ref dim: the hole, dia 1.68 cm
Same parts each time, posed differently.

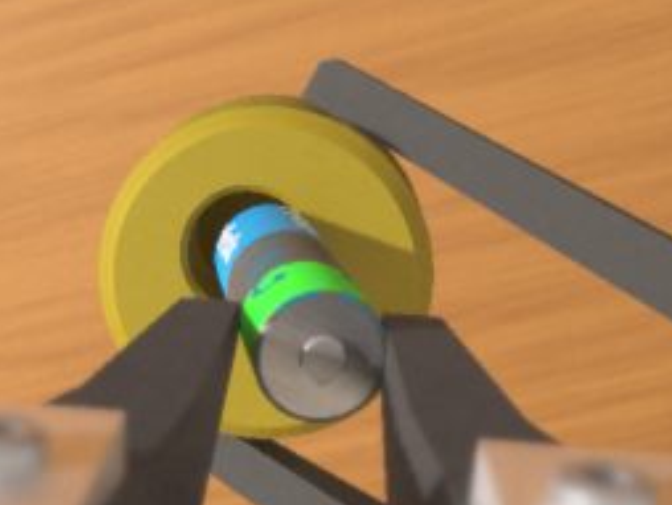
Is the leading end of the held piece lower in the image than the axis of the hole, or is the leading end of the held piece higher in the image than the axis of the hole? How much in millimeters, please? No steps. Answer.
Lower, 0.2 mm
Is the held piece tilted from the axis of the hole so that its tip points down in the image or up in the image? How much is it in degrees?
Up, 1°
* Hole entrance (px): (248, 254)
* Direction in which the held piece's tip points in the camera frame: [-0.11, -0.37, 0.92]

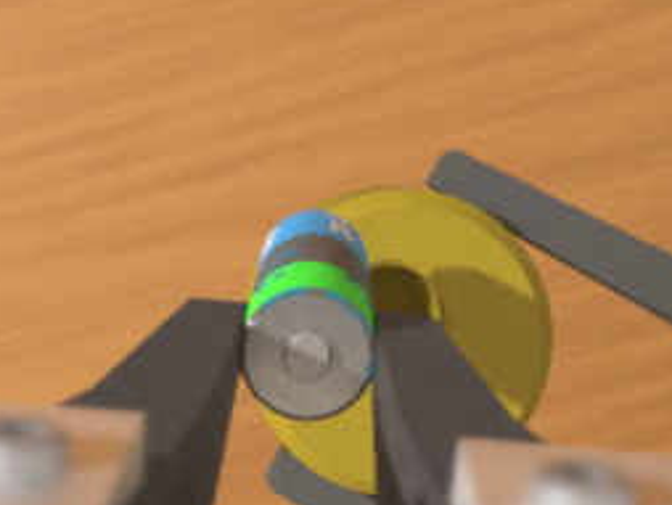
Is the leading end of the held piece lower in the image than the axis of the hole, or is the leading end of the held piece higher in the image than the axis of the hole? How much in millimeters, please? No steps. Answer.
Higher, 10.0 mm
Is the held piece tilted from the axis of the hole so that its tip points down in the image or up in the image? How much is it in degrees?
Up, 7°
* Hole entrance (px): (391, 322)
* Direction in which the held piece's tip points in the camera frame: [0.04, -0.35, 0.94]

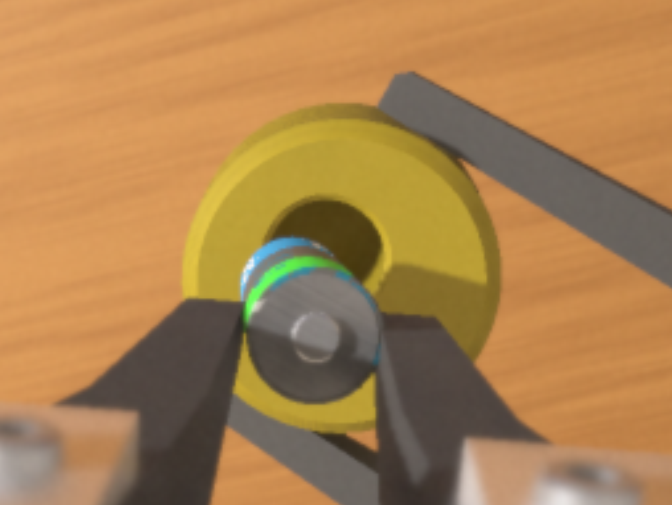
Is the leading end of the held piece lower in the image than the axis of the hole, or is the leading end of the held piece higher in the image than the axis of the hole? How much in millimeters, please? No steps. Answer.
Lower, 1.7 mm
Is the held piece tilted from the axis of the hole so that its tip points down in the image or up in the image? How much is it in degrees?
Down, 8°
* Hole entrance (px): (326, 259)
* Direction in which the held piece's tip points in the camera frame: [-0.04, -0.24, 0.97]

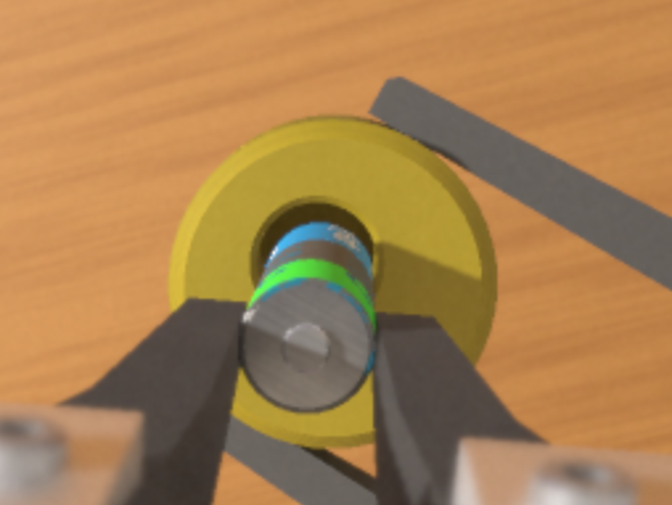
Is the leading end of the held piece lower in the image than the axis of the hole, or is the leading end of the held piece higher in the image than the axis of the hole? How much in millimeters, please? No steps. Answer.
Lower, 0.9 mm
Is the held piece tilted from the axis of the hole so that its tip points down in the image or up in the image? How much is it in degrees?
0°
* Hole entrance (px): (316, 264)
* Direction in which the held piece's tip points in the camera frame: [0.06, -0.30, 0.95]

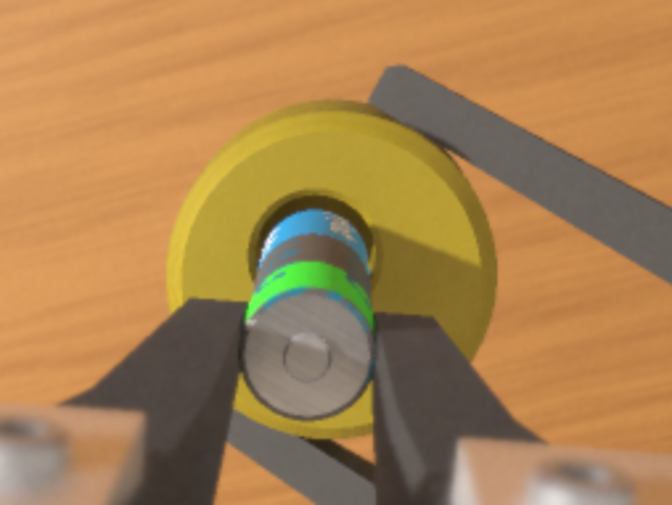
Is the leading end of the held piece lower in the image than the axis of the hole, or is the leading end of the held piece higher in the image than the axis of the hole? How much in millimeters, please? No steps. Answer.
0.0 mm
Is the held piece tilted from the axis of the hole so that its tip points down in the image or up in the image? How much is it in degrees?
0°
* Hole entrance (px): (315, 257)
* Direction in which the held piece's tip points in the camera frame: [0.04, -0.35, 0.94]
